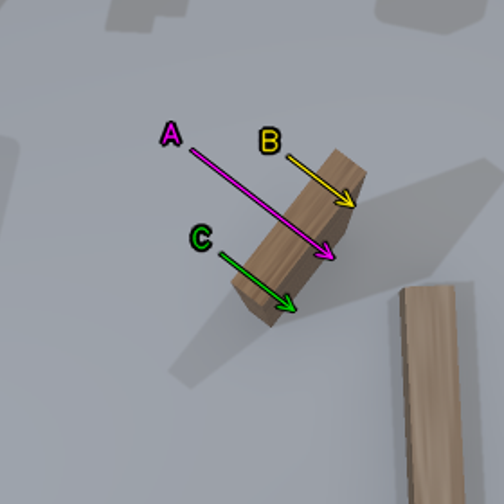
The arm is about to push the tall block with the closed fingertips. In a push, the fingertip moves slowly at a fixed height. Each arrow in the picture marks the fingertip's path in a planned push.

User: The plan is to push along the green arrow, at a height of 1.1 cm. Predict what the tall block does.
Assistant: It slides, and turns counterclockwise by about 40° (seen from above).
